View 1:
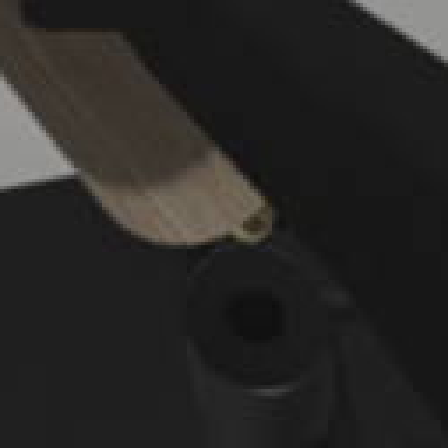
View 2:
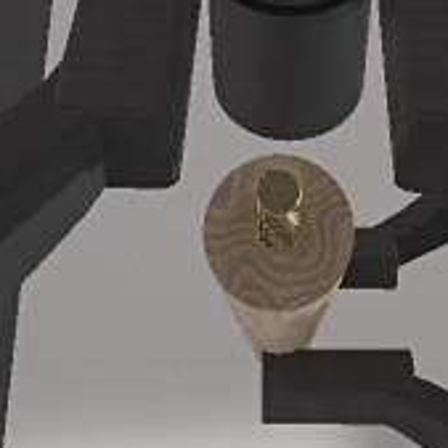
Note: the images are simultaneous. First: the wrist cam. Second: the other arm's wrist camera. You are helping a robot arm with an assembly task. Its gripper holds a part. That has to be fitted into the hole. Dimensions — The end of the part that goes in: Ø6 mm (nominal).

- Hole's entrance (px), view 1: (254, 314)
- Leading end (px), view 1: (247, 214)
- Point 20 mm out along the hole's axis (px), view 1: (244, 230)
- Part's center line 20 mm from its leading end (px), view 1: (178, 126)
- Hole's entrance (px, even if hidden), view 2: (288, 79)
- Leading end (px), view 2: (278, 191)
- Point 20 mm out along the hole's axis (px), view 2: (286, 182)
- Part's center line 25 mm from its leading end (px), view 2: (278, 240)
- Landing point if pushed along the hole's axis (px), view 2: (278, 84)
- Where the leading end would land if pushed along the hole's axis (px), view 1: (258, 304)

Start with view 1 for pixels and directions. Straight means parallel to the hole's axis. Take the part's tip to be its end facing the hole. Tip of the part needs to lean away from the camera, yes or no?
No

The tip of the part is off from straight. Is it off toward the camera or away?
away

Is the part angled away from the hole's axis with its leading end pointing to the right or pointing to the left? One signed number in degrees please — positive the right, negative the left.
+17

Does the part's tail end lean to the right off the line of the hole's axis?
No
